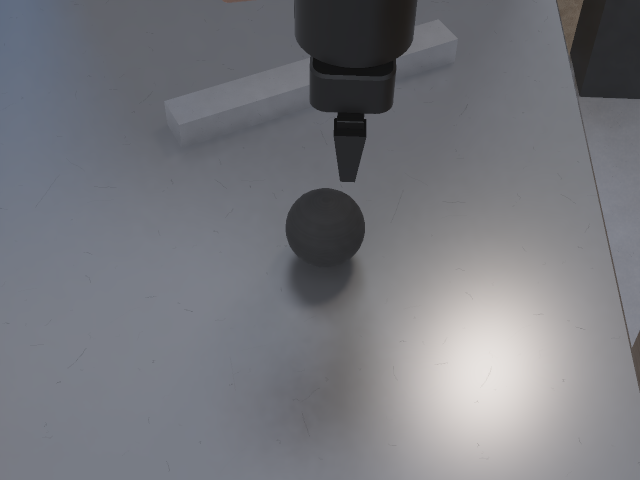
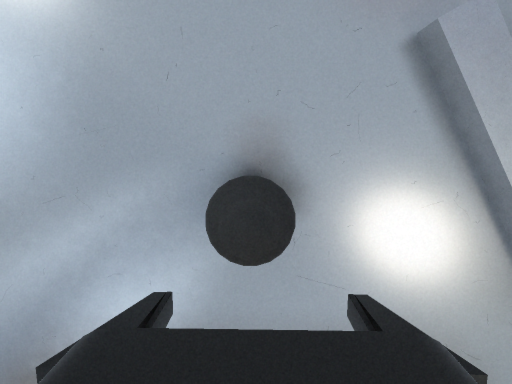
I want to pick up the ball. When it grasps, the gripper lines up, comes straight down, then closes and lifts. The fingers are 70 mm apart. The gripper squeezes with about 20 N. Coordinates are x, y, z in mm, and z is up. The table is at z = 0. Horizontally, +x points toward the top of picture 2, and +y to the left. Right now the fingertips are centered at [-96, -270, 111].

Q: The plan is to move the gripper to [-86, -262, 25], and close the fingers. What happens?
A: It's held firmly, and lifts cleanly.

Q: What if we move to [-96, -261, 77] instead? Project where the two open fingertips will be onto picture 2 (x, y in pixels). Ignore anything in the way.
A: [174, 269] and [311, 270]

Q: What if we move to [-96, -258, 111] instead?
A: [145, 302] and [319, 304]

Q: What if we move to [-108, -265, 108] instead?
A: [164, 324] and [331, 326]

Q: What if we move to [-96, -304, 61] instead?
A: [259, 257] and [385, 259]
